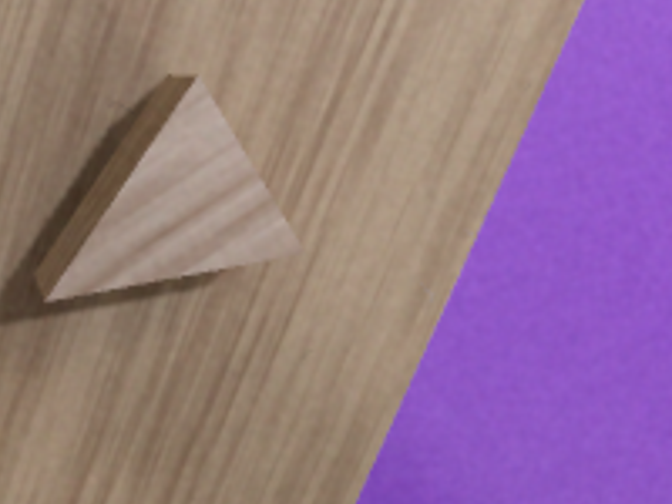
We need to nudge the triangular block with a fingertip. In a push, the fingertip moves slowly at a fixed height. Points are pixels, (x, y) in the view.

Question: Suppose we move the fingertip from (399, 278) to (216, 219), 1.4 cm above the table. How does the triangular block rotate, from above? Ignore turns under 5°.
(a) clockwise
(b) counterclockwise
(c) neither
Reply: c
